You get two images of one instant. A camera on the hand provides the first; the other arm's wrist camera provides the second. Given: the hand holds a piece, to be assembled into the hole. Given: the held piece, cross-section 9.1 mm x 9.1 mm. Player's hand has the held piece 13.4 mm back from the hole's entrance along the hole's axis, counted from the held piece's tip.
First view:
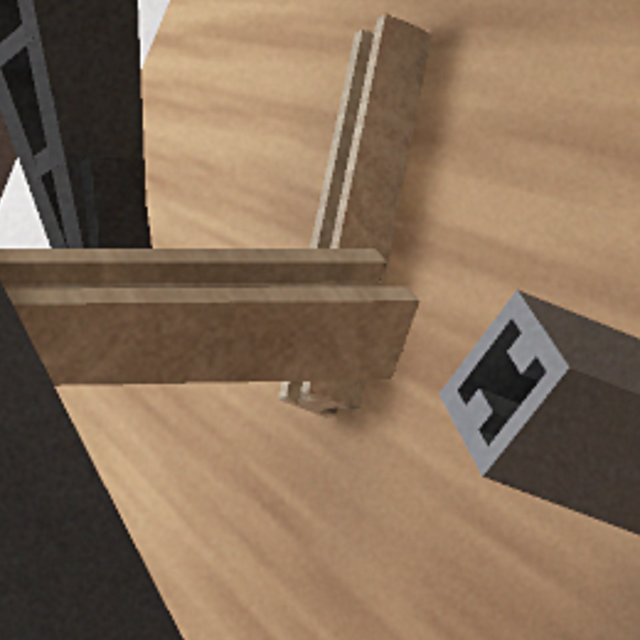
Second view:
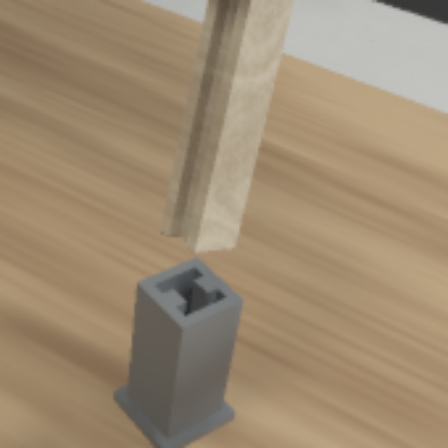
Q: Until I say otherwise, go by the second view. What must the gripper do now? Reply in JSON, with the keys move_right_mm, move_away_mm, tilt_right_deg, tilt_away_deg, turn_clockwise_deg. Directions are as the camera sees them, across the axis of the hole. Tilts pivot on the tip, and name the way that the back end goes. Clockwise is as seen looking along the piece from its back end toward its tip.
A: {"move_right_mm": 0.0, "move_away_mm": 2.3, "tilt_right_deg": -4, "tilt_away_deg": -20, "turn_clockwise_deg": 0}

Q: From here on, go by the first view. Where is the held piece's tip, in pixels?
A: (386, 313)

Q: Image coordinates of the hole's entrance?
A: (500, 381)

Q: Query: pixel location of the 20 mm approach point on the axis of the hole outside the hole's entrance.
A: (322, 312)

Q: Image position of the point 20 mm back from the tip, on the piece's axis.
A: (193, 315)

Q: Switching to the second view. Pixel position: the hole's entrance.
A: (190, 290)

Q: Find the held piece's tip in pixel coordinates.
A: (197, 241)

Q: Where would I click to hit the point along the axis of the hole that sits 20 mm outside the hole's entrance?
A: (203, 202)

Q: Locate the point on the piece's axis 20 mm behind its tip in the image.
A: (222, 126)

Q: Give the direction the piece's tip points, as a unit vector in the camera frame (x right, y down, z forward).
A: [-0.20, 0.91, 0.35]

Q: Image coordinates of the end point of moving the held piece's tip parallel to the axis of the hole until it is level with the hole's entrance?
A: (188, 299)

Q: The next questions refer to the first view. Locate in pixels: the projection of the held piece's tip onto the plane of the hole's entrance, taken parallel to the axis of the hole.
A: (504, 359)
